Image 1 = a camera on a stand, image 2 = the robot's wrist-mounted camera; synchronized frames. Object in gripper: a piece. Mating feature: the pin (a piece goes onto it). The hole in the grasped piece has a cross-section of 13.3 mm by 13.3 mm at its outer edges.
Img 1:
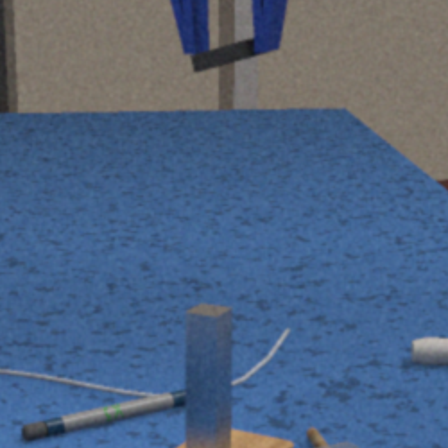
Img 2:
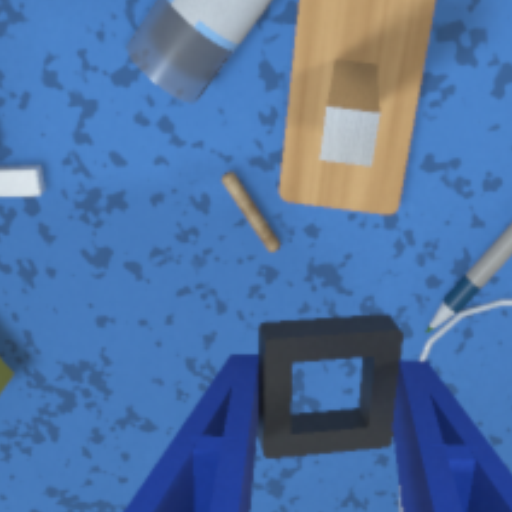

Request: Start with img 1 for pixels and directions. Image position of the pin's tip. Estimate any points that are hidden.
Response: (208, 309)
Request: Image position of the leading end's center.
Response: (233, 62)
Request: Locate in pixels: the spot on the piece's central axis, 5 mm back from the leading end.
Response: (229, 48)
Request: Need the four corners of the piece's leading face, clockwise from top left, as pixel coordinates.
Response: (193, 73), (250, 57), (272, 51), (217, 67)
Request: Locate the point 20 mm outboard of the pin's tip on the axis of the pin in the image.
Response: (209, 257)
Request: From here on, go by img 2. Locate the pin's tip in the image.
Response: (349, 137)
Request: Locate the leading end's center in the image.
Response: (322, 377)
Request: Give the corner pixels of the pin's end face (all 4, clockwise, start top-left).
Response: (326, 106), (380, 113), (371, 166), (319, 159)
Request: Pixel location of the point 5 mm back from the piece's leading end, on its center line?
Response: (330, 392)
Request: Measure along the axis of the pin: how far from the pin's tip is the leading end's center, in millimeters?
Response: 87.8 mm
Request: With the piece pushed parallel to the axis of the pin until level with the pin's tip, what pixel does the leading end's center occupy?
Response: (337, 206)
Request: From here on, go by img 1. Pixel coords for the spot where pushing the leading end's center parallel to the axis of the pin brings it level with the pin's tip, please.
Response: (231, 298)
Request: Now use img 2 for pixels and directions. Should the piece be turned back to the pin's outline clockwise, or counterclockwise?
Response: clockwise
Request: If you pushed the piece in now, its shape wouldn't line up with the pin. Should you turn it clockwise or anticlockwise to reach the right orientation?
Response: Turn it clockwise.
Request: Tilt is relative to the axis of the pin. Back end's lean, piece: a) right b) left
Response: a
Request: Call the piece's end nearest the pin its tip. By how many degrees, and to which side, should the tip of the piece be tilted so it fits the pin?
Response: 16° to the right
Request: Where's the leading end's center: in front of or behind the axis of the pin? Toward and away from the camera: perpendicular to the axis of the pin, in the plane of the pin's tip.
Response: Behind
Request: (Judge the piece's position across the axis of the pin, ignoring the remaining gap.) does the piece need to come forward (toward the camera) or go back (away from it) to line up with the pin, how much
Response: forward, 17.5 mm
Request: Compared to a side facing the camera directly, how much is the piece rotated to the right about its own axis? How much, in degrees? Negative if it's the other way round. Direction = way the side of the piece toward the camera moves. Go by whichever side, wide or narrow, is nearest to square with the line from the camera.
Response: +25
